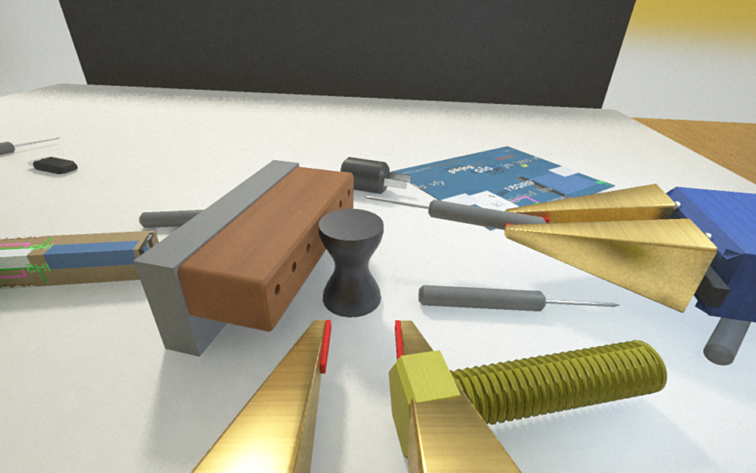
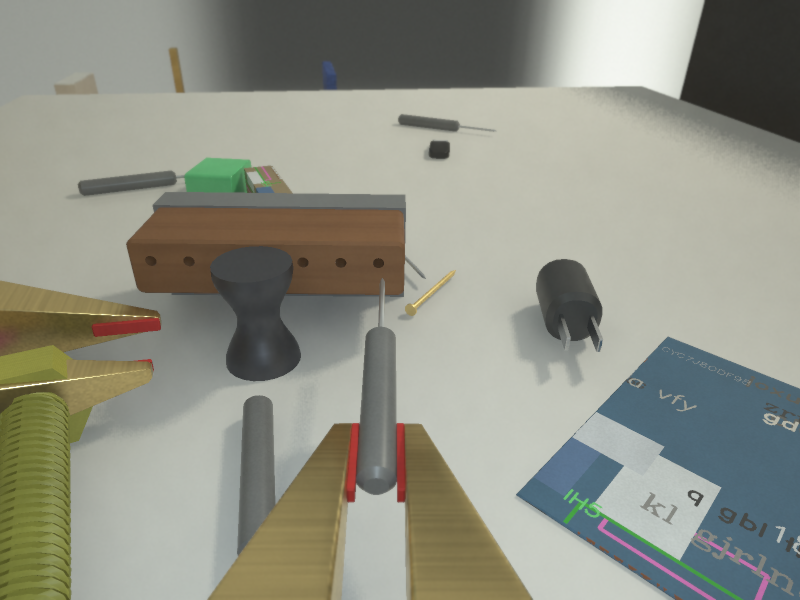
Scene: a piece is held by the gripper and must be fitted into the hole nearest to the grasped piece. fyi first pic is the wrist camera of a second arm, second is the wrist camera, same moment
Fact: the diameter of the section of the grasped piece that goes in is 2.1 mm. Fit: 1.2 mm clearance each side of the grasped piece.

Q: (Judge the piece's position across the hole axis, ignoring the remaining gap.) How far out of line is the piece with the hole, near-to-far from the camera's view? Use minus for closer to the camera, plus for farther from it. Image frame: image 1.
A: +2.5 mm
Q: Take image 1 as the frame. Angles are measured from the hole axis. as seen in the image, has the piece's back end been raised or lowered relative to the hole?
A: it's been lowered.
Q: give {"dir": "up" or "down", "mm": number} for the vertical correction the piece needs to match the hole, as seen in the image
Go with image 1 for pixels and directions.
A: {"dir": "up", "mm": 1.1}
